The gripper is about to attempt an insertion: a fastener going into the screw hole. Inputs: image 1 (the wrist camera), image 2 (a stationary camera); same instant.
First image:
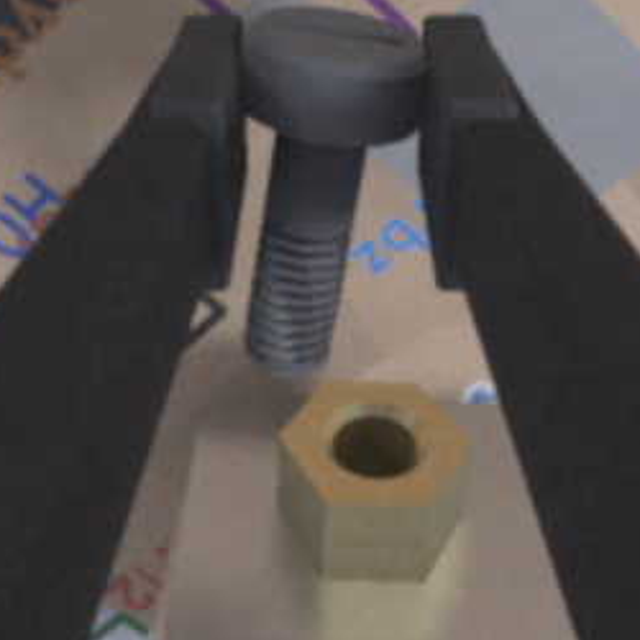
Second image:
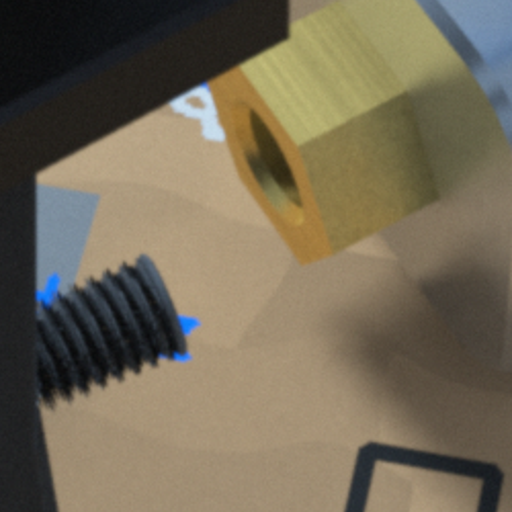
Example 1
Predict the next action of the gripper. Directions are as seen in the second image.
Tilt the fastener's tail end 4.7° down in the image and 5.5° towards the camera, pivoting on its tip. Move the fastener 7.1 mm up in the image and 10.0 mm away from the camera. Then guide it straight in.
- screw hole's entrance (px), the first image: x=375, y=438
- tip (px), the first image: x=285, y=350
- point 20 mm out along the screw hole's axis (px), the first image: x=385, y=298
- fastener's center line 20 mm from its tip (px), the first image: x=313, y=188
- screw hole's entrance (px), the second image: x=267, y=162
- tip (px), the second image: x=166, y=303
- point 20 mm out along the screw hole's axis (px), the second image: x=76, y=260
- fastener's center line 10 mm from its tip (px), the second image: x=60, y=347
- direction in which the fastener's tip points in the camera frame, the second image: [0.91, -0.38, 0.16]
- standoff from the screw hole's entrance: 16.5 mm
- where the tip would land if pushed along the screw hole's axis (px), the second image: x=328, y=218
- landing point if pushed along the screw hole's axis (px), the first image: x=282, y=468
